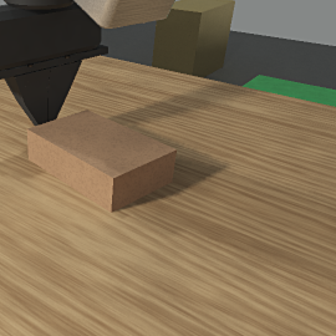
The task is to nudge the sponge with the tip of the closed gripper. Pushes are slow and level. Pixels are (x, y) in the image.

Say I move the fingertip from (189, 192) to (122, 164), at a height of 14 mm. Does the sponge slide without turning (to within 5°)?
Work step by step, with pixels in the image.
In the image, it goes mostly left.
The center of mass is at (97, 154).
The push's line passes through the center of mass.
Pushing left, through the center of mass, slides it with almost no turn.
Answer: Yes
